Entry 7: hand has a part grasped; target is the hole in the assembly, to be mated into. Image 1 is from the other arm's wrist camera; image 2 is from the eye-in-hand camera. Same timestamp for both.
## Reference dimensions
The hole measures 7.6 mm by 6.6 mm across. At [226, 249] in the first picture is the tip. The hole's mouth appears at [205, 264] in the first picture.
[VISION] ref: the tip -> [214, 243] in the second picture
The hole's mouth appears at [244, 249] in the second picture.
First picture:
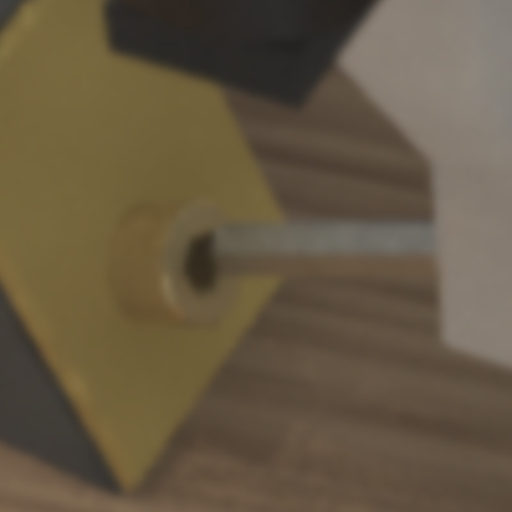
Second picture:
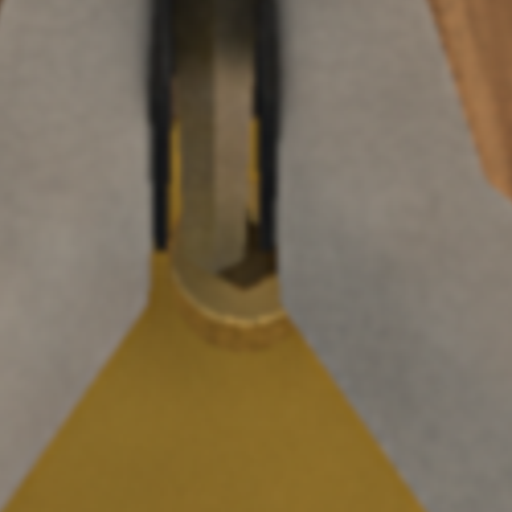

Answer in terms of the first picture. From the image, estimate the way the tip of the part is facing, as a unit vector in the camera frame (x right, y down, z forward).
[-0.77, -0.07, 0.63]
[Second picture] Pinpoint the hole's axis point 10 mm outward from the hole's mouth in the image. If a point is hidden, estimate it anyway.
[246, 210]
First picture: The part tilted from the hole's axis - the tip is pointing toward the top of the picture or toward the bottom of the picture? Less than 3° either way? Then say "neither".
neither
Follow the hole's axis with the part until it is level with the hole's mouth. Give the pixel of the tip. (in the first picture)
[217, 249]
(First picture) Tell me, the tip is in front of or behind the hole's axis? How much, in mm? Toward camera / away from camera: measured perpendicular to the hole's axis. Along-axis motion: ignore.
Behind, 2.4 mm
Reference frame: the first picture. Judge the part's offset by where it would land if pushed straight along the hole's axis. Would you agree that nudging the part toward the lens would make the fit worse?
No
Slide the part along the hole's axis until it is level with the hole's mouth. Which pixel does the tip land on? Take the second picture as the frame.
[214, 248]
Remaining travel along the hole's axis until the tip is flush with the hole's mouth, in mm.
1.3 mm
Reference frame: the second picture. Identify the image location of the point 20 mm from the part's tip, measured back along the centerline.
[214, 160]
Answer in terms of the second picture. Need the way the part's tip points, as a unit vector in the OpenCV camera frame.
[0.02, 0.55, 0.84]
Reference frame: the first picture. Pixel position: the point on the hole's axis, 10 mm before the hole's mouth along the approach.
[270, 264]
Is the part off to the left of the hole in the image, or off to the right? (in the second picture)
It's off to the left.
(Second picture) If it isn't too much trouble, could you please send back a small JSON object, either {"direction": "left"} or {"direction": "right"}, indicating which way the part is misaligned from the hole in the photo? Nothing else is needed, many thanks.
{"direction": "left"}
